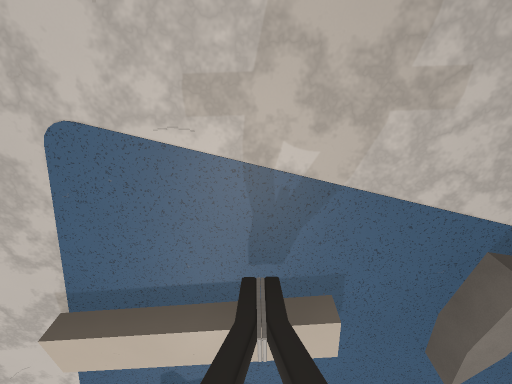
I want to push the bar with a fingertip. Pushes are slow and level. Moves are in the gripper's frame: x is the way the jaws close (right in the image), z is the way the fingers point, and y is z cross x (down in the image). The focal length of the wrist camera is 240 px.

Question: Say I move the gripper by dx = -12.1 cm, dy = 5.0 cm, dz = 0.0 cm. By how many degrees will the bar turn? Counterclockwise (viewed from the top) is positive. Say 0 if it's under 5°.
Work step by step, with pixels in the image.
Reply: The push goes from [260, 287] to [77, 346].
In the image, it goes mostly left.
The center of mass is at [195, 334]. Projected to the push's height, it's at [194, 339].
The push's line passes above the center of mass.
Pushing left, above the center of mass, turns it counterclockwise.
Answer: 11
